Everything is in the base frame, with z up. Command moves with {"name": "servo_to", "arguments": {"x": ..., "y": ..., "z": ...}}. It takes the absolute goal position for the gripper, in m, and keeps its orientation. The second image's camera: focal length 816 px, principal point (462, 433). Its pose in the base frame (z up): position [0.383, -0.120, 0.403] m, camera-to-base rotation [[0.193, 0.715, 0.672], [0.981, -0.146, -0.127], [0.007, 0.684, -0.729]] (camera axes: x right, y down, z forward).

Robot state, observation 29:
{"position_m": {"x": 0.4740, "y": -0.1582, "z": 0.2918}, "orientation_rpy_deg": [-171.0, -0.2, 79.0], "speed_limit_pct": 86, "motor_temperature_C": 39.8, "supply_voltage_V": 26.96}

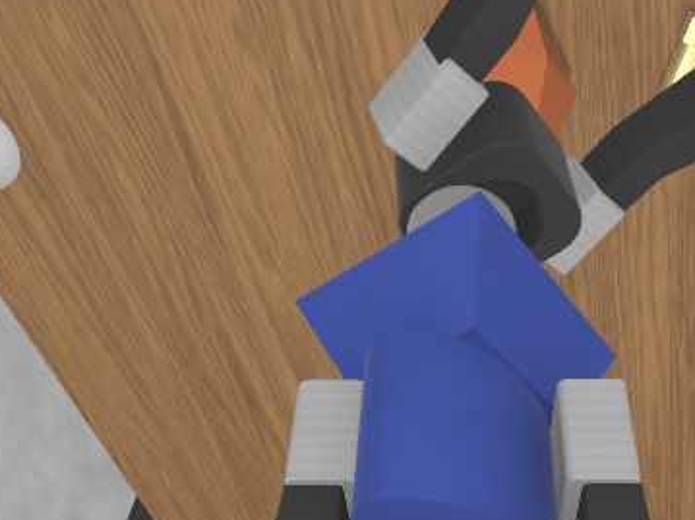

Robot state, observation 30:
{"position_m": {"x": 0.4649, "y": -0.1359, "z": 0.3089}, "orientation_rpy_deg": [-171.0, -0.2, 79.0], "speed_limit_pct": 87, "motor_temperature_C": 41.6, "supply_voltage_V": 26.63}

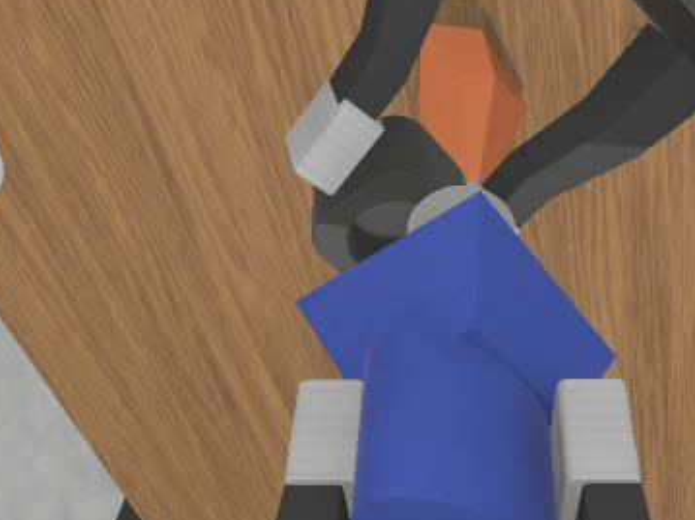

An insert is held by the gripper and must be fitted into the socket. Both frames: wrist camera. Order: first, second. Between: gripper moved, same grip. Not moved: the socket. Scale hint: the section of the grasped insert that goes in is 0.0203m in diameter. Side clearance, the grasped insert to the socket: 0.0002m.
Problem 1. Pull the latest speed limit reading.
87%
